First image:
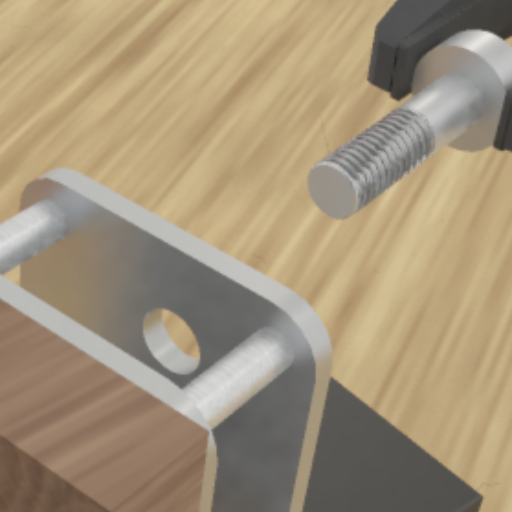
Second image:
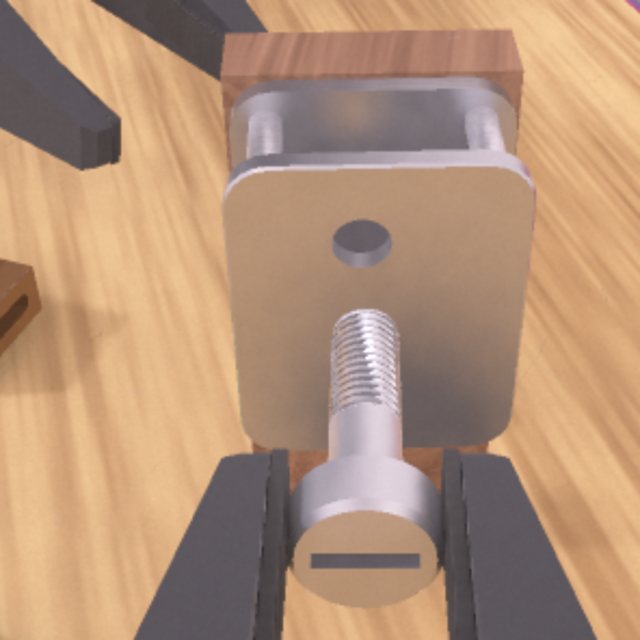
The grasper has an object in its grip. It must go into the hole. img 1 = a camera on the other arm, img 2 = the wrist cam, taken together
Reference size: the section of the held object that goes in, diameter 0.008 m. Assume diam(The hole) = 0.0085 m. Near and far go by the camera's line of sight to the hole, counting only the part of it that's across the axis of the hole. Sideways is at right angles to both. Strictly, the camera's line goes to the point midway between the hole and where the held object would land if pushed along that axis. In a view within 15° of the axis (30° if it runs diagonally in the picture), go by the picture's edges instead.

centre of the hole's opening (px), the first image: [190, 327]
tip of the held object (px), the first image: [330, 192]
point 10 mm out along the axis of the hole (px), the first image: [243, 289]
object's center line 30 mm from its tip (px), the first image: [465, 95]
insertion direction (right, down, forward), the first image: [-0.64, 0.49, -0.59]
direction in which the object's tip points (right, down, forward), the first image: [-0.67, 0.52, -0.53]
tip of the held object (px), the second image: [365, 333]
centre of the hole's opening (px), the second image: [361, 244]
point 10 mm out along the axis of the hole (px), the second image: [364, 289]
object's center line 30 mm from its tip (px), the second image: [365, 523]
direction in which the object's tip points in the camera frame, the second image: [0.00, -0.57, 0.82]
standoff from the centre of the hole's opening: 26 mm
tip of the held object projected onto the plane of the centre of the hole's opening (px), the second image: [358, 206]
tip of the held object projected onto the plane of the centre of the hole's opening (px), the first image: [198, 285]
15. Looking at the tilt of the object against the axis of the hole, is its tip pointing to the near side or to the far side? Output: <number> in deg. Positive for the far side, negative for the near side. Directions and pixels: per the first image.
4
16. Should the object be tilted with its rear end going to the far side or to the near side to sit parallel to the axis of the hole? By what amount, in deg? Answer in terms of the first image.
far side, 4°
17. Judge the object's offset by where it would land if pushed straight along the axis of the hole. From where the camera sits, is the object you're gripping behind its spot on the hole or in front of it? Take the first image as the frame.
In front
